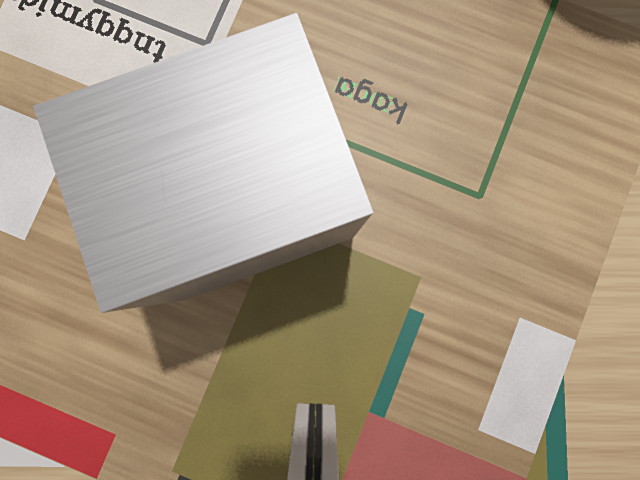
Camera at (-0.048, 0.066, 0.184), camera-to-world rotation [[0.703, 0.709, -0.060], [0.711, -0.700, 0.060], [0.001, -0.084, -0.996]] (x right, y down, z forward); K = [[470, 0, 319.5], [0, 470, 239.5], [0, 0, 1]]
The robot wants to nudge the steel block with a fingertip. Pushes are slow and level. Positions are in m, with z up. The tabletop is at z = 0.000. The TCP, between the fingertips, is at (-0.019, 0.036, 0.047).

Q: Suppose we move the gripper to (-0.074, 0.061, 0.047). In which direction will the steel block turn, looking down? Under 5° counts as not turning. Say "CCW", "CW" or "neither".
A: neither

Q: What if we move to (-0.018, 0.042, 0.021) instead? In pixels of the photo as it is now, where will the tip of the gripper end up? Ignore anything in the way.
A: (330, 392)

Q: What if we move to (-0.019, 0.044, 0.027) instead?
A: (333, 390)

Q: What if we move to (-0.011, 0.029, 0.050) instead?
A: (317, 470)
